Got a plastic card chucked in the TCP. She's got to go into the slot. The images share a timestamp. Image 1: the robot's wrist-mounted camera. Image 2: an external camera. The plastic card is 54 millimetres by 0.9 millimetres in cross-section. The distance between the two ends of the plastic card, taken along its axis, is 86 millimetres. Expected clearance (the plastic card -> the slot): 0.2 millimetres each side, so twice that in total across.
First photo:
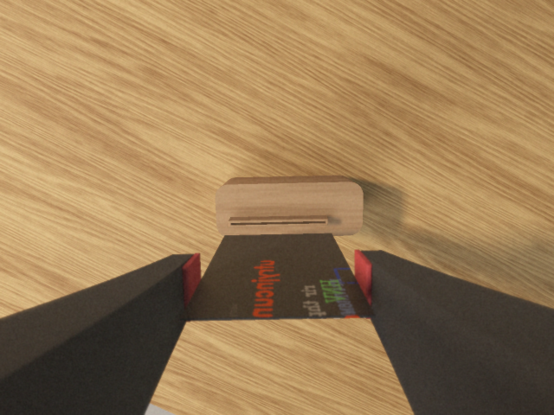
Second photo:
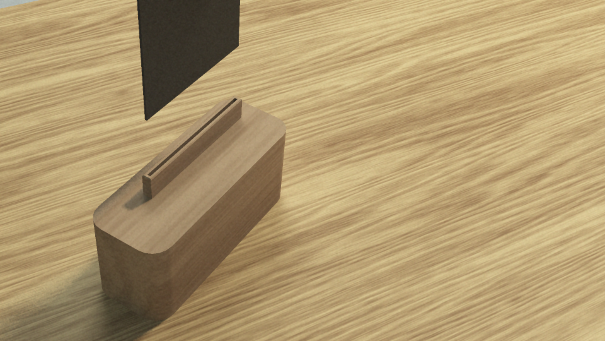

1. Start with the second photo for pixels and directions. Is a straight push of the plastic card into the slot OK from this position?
Yes. It's lined up and straight, so guide it straight in.

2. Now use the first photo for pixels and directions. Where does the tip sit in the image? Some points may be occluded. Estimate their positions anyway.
[278, 234]

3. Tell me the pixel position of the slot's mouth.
[278, 223]

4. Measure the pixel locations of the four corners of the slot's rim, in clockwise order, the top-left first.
[232, 223], [324, 221], [324, 223], [232, 225]

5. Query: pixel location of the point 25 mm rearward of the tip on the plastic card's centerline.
[277, 250]

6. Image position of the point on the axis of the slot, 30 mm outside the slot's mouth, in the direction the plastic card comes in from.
[278, 237]

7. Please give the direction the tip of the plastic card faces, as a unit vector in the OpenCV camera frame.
[0.00, -0.20, 0.98]

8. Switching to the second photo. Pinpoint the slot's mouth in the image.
[194, 134]

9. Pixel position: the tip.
[194, 81]

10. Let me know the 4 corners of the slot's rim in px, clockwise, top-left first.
[149, 173], [233, 99], [236, 100], [152, 174]

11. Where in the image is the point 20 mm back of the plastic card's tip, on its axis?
[193, 34]

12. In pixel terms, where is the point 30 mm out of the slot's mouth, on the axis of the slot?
[194, 70]

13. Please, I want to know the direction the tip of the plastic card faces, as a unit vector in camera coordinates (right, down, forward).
[-0.08, 0.72, 0.68]

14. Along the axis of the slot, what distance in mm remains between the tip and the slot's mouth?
25.3 mm

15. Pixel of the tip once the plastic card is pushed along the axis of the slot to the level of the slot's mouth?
[195, 134]

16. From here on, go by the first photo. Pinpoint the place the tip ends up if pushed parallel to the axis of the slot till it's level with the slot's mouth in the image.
[278, 223]

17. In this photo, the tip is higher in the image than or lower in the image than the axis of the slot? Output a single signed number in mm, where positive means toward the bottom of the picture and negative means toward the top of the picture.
0.0
